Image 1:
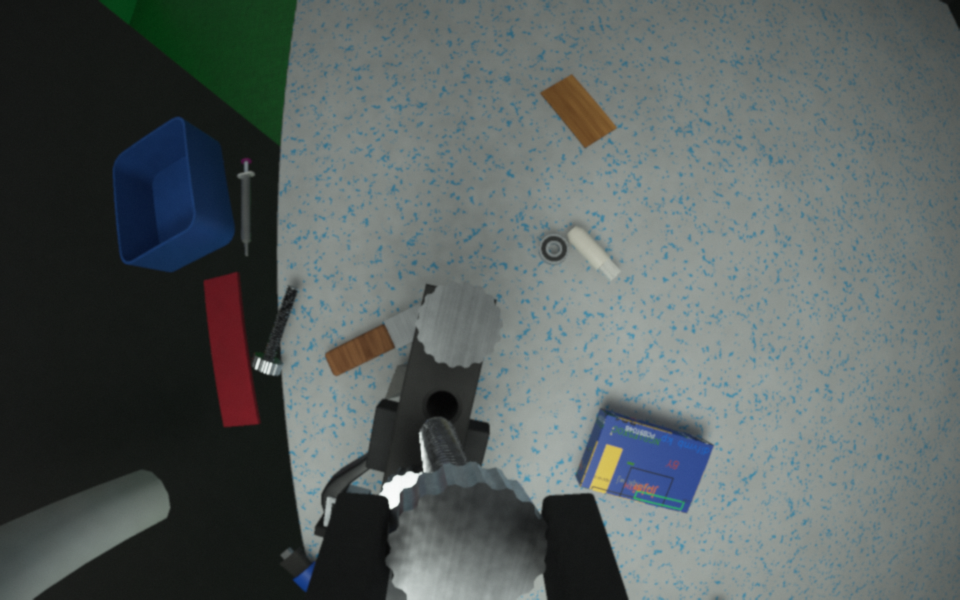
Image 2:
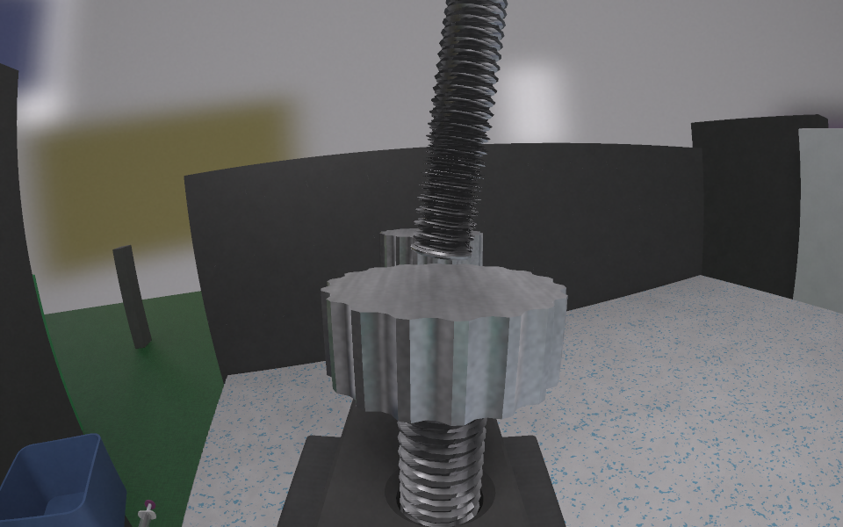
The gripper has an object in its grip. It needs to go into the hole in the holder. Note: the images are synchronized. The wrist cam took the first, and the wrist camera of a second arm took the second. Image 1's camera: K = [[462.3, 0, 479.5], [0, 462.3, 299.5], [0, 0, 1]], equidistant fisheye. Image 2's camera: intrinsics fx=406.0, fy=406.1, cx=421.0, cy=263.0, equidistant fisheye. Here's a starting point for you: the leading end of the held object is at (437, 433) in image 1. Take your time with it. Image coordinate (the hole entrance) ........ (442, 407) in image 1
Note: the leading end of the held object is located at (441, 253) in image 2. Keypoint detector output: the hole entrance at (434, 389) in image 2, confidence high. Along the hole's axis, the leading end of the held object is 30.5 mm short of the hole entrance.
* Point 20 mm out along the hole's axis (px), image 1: (439, 415)
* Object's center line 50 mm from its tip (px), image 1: (452, 492)
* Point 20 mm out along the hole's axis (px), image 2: (434, 301)
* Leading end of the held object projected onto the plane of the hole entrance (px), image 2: (439, 398)
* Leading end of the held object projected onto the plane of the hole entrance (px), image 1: (442, 417)
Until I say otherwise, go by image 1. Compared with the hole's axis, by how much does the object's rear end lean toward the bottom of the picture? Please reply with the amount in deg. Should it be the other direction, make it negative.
4
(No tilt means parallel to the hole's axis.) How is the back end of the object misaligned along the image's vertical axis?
Tilted down
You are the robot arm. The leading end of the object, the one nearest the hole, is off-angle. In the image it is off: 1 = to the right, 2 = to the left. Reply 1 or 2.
2
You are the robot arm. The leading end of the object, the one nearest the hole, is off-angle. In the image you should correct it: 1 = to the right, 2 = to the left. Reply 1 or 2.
1
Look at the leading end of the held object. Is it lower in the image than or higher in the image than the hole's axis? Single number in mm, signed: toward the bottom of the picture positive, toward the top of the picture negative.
4.3
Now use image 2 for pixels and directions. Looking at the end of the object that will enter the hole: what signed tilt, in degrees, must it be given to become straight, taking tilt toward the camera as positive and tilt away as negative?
2°
